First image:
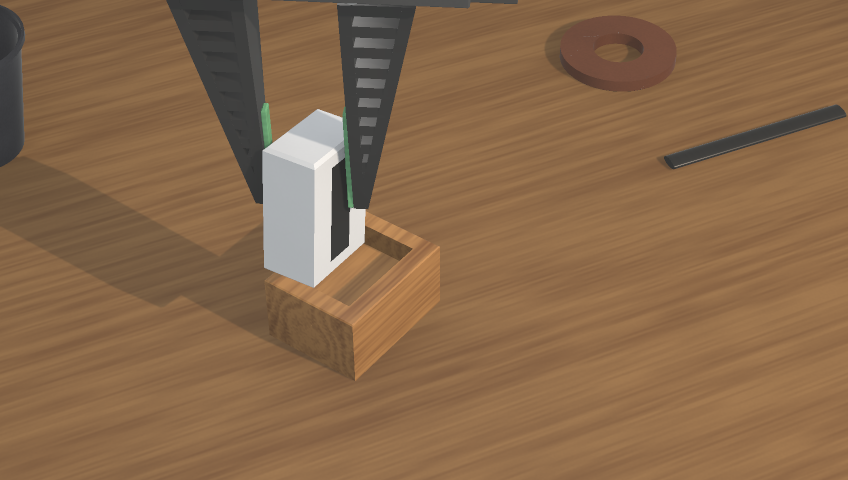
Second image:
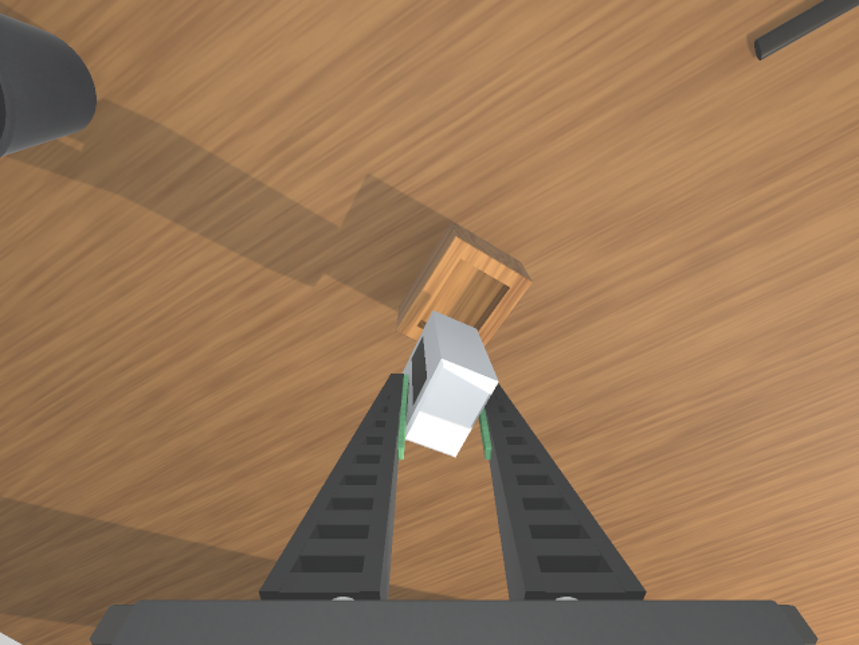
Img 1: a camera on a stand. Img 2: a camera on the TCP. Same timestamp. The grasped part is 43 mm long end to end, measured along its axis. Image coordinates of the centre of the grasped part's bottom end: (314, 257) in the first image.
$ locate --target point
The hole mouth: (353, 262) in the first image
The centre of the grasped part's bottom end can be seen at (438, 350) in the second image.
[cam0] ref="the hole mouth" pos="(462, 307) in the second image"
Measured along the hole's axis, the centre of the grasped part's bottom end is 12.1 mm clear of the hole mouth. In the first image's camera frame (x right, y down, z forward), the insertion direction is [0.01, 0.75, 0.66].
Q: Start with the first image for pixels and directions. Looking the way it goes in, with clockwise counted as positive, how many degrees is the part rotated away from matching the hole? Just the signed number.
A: -6
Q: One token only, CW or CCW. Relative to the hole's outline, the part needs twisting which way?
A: CW
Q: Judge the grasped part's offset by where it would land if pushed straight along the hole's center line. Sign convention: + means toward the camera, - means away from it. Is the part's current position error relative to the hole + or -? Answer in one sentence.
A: The error is +.
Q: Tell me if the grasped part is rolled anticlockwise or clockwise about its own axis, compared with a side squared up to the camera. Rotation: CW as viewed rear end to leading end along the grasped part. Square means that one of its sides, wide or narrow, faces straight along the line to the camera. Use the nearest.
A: clockwise
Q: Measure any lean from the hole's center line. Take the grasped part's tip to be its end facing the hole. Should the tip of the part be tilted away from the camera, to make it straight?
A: Yes
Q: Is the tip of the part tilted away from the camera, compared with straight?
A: No
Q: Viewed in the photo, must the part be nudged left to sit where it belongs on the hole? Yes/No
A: No
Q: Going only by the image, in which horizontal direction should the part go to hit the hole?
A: Rightward
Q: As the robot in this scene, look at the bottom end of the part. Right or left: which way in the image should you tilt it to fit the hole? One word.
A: right
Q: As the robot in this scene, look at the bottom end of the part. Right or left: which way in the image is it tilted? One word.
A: left
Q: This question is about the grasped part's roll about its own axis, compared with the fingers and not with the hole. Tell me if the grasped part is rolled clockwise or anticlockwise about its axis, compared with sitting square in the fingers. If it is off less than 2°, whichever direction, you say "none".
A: clockwise
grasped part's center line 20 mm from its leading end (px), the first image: (315, 202)
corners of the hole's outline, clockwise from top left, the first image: (292, 276), (356, 221), (413, 248), (349, 306)
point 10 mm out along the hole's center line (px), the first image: (351, 238)
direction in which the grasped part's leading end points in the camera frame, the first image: [-0.04, 0.82, 0.58]
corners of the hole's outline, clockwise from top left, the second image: (460, 258), (510, 287), (464, 351), (416, 326)
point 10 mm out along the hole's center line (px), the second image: (464, 318)
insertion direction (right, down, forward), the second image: [-0.01, -0.45, 0.89]
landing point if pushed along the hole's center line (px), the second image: (437, 335)
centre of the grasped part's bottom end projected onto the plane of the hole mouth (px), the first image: (316, 287)
